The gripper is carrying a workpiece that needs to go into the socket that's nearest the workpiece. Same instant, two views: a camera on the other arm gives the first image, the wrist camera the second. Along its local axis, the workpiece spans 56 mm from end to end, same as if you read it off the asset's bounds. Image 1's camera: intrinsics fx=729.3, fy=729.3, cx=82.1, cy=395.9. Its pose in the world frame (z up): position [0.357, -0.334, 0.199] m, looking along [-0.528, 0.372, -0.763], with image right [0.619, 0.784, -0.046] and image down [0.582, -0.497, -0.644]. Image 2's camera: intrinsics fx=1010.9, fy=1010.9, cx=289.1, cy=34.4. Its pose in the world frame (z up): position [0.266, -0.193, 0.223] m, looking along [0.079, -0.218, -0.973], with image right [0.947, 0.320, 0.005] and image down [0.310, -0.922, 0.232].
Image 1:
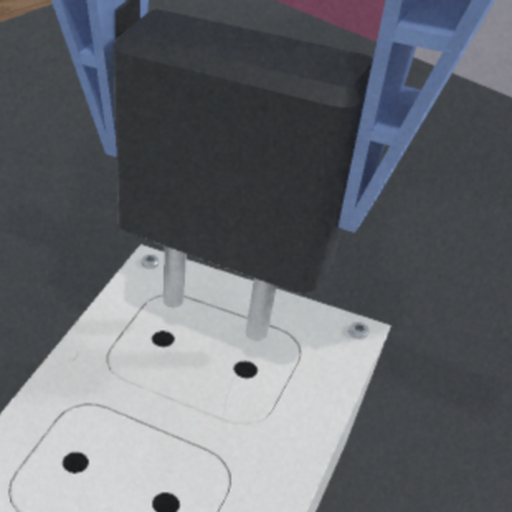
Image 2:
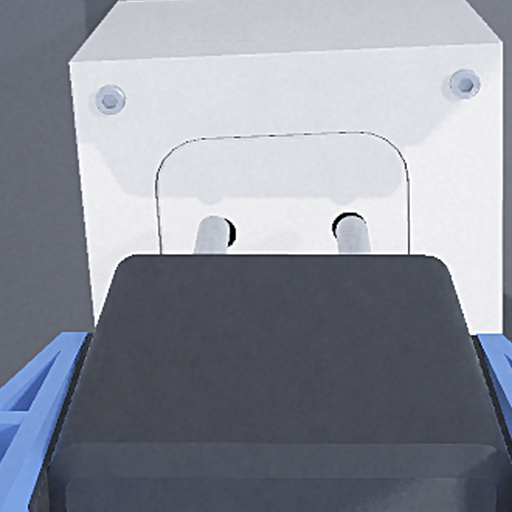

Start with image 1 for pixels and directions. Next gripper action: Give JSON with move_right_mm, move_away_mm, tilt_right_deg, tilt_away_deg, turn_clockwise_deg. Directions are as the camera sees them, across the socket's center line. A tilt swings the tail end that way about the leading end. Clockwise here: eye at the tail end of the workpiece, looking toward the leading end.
{"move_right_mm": -1.2, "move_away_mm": -3.5, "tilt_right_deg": 1, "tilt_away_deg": 1, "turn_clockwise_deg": -3}
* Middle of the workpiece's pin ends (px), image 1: (213, 318)
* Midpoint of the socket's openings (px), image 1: (203, 353)
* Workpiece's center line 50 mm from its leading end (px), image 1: (238, 87)
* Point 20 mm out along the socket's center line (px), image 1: (211, 281)
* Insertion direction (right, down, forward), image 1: [0.05, 0.64, 0.76]
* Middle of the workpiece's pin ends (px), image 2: (282, 228)
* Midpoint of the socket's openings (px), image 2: (284, 230)
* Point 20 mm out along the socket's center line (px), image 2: (284, 297)
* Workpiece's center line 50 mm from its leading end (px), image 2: (281, 474)
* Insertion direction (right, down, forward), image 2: [-0.01, -0.23, 0.97]
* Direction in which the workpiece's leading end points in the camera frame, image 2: [0.00, -0.26, 0.97]
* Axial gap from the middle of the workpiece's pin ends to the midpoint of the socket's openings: 7 mm
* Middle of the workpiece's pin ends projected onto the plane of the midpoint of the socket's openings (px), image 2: (282, 207)
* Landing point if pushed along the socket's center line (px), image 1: (210, 342)
